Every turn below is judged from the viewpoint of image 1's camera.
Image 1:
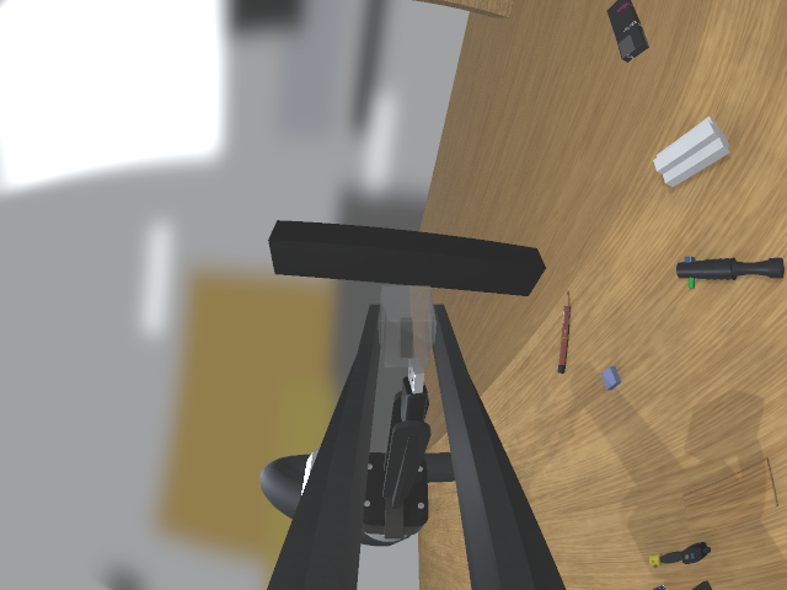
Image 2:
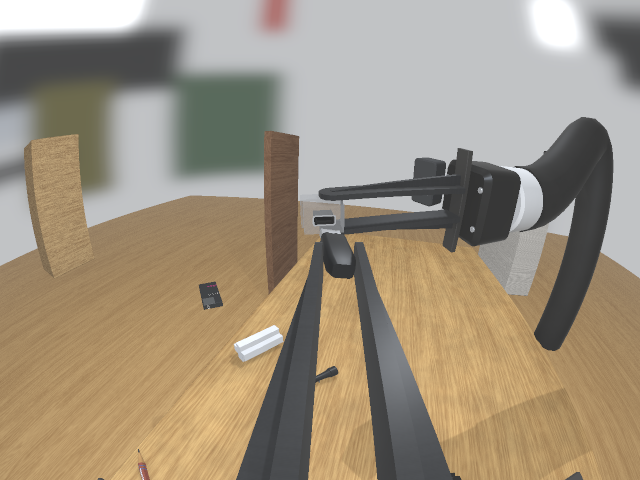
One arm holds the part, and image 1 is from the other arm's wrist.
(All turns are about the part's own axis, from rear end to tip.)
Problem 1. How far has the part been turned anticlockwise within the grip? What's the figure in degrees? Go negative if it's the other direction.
11
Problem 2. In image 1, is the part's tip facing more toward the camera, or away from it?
toward
